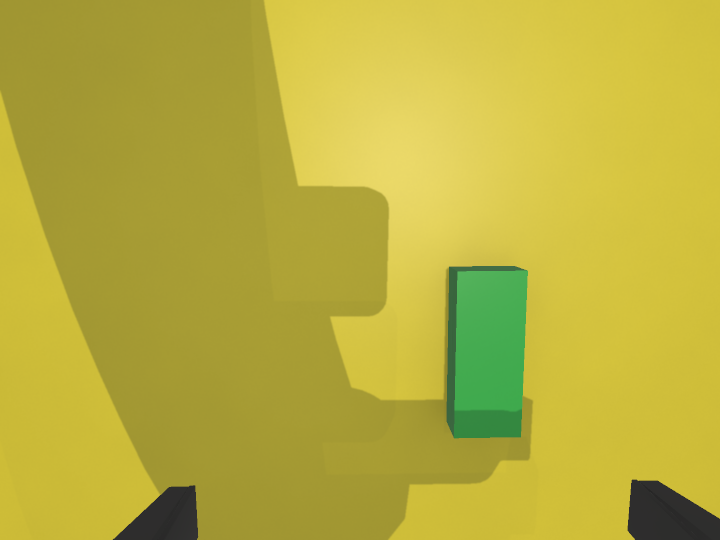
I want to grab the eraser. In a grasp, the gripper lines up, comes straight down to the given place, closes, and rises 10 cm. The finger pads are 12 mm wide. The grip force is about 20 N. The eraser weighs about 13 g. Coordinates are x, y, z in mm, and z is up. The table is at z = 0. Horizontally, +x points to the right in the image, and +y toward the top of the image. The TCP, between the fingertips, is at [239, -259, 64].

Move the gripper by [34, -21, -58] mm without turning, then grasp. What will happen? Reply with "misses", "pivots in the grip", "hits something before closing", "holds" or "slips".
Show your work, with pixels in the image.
Open fingertips: [353, 455] and [620, 452]
Their height above the table: 6 mm
Way in: clear.
Between the pads: nothing. They close 3 mm to the side of it.
Answer: misses
